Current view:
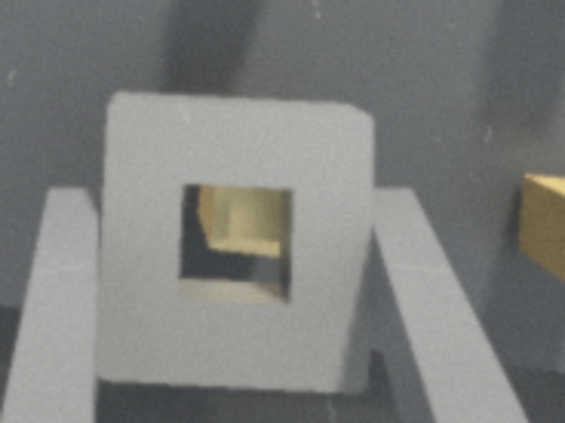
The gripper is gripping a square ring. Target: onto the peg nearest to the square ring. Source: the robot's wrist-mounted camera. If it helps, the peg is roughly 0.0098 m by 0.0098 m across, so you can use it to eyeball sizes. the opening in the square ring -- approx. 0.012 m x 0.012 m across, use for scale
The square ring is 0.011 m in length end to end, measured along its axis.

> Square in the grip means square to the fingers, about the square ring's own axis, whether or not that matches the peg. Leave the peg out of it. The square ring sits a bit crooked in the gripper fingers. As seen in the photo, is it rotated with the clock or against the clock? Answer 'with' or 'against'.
with
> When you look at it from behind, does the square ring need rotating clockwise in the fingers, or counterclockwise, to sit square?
counterclockwise
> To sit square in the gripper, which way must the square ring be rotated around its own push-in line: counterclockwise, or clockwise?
It must be rotated counterclockwise, by 3 degrees.
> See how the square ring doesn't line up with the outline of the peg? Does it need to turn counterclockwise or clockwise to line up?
clockwise
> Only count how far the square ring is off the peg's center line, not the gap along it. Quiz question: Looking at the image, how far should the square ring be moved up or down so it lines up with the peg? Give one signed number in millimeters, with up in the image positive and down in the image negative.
+1.5 mm
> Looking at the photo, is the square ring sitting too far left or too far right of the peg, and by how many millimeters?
Too far left, 3.5 mm
